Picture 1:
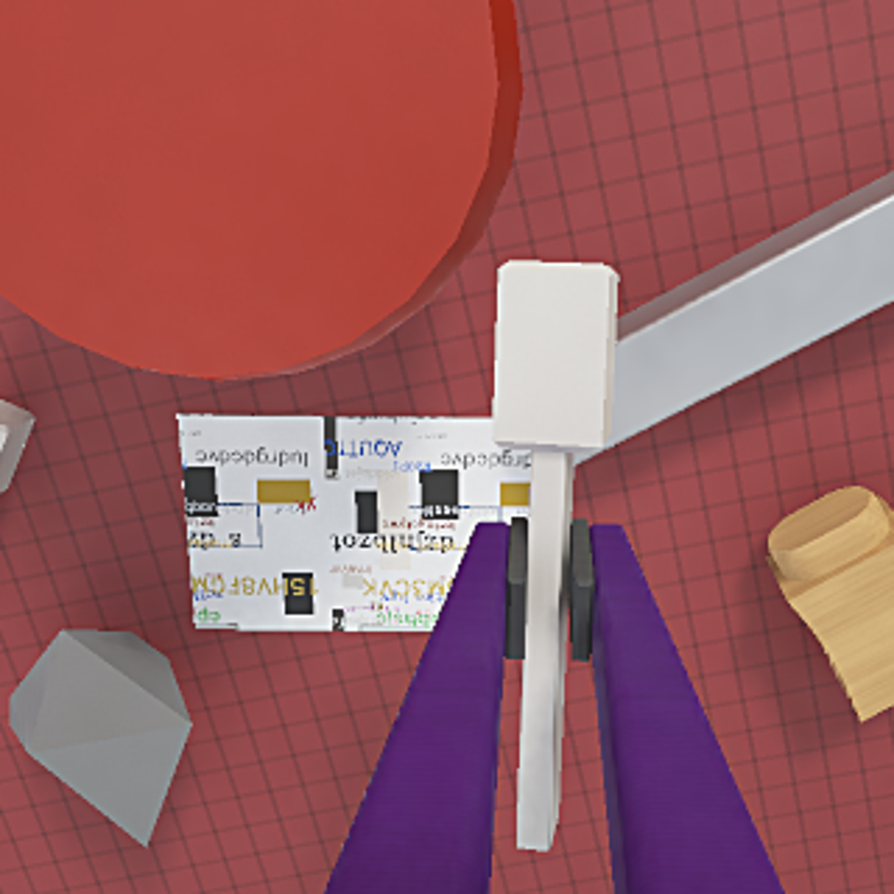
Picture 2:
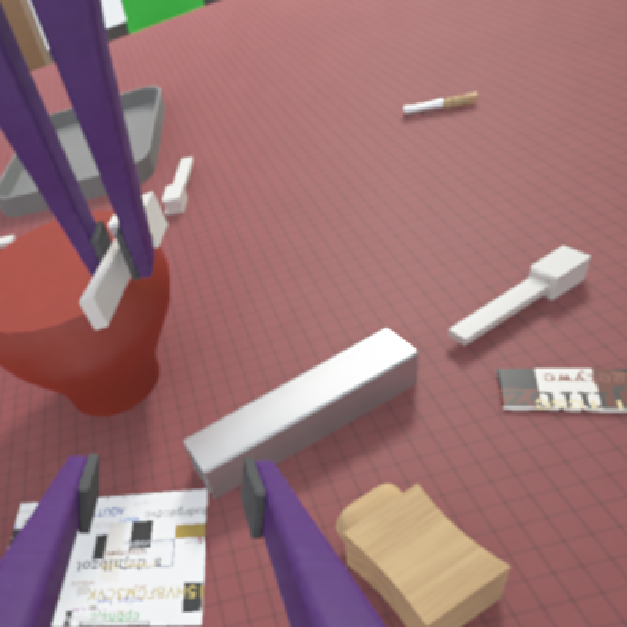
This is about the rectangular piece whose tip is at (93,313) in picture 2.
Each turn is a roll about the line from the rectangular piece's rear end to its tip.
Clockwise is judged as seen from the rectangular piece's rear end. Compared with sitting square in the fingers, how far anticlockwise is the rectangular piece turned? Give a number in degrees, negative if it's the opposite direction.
-9
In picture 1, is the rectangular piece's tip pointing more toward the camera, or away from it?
away
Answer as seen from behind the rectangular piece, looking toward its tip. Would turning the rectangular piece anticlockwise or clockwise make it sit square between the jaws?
anticlockwise
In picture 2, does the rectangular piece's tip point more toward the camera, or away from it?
toward
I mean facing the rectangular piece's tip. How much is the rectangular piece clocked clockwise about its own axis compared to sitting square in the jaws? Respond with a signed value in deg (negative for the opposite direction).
-9
